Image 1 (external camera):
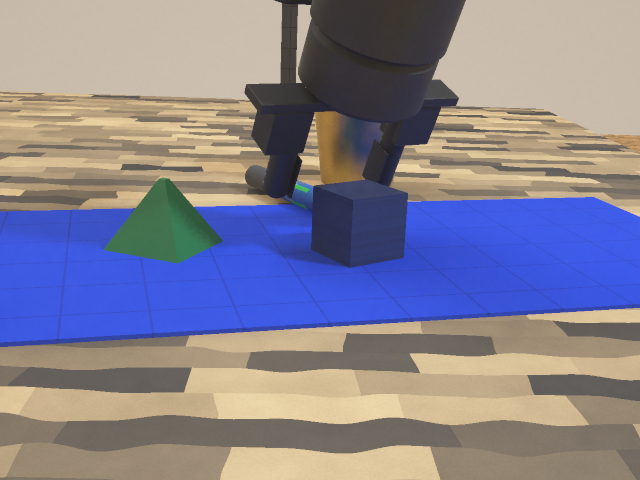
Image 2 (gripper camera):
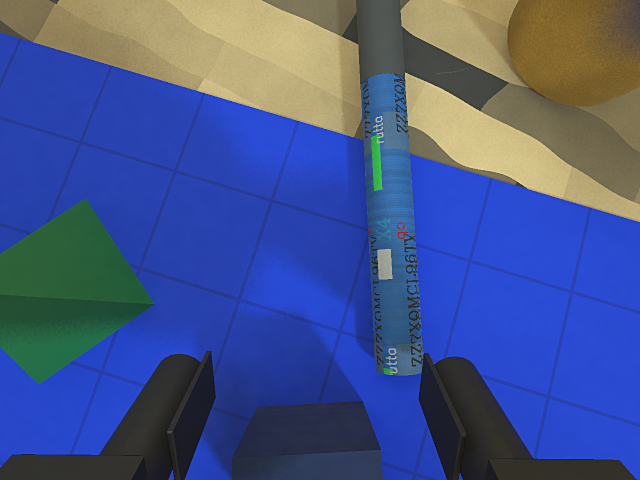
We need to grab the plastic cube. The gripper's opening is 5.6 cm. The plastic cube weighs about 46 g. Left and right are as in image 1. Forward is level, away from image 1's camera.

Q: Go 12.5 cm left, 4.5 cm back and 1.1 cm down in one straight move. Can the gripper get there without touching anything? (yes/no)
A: no
